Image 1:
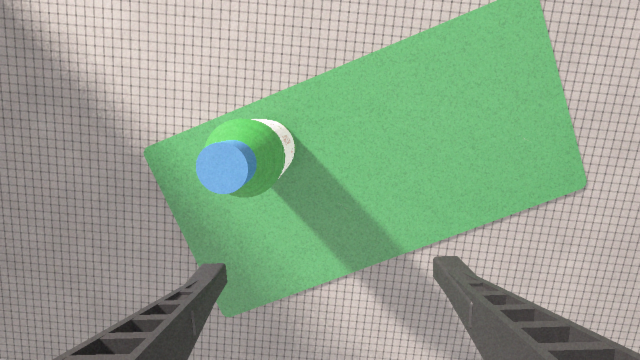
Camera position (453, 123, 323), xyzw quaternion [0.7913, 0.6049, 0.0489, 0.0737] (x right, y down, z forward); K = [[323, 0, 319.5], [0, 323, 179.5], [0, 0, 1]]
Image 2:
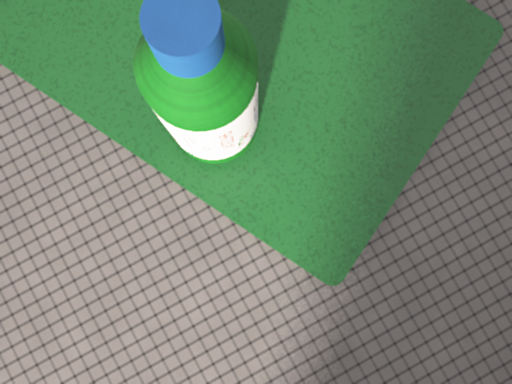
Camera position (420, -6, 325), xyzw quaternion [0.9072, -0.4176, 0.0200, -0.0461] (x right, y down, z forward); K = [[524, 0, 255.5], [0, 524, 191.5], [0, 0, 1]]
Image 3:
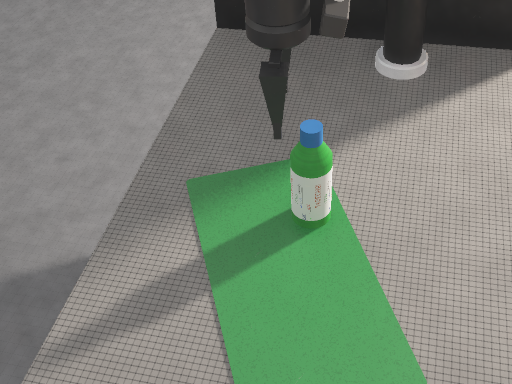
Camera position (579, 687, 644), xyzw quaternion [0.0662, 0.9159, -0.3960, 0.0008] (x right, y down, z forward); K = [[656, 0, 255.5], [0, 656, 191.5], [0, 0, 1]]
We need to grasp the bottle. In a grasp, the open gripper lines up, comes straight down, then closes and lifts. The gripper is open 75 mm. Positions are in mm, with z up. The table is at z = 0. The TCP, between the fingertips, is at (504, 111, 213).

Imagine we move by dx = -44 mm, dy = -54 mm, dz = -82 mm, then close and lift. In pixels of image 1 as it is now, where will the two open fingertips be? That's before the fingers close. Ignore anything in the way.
(159, 167) and (282, 162)

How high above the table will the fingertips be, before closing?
131 mm

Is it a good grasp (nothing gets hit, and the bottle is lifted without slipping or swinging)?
Yes
